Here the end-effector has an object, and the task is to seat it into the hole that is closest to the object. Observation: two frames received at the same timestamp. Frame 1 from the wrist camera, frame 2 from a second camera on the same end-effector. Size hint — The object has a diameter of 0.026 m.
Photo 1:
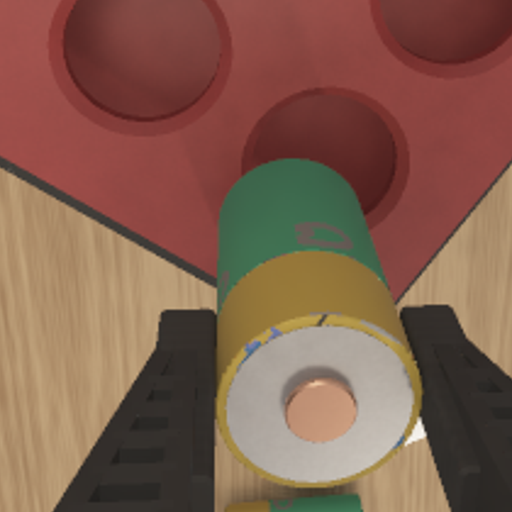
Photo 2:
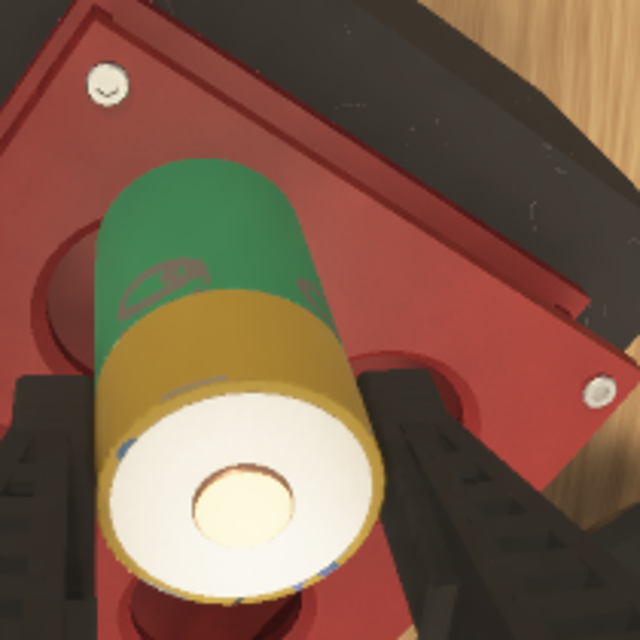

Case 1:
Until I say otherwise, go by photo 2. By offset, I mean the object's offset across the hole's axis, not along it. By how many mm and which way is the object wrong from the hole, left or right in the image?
7.5 mm right
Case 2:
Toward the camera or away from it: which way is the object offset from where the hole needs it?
Toward
